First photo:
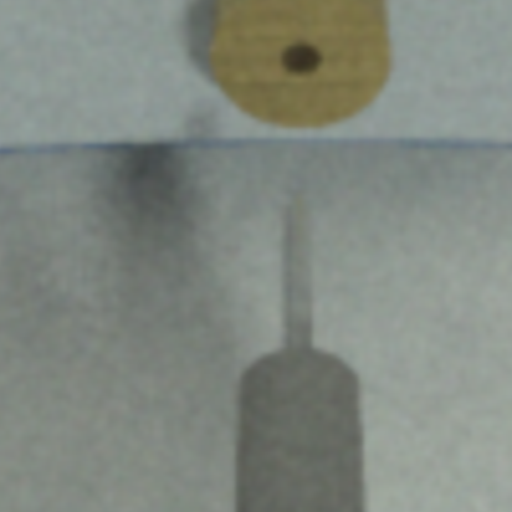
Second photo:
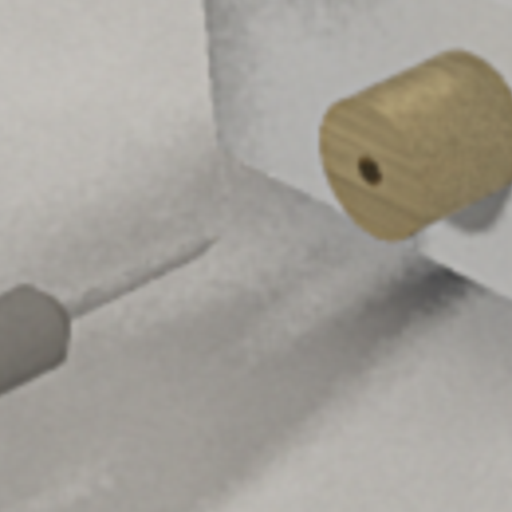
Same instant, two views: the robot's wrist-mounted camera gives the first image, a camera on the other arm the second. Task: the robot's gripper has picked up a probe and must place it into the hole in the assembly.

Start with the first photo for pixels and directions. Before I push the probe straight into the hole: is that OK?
Yes. It's lined up and straight, so push it straight in.

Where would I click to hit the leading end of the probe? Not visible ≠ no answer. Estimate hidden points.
(297, 193)

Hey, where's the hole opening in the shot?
(301, 59)

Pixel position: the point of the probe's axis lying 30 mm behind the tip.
(300, 483)

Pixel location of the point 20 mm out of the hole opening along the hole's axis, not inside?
(302, 203)

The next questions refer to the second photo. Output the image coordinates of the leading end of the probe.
(218, 237)

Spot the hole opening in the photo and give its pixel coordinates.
(369, 170)

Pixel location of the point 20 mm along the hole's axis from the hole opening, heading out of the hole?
(216, 246)

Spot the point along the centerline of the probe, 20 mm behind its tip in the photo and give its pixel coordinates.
(53, 319)

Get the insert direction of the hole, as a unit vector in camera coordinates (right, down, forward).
[0.77, -0.36, 0.53]

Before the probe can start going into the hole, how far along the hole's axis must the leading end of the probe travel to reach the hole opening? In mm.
19.3 mm

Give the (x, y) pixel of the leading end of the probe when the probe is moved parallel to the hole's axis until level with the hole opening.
(366, 165)

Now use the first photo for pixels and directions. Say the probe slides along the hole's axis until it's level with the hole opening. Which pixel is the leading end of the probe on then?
(296, 54)
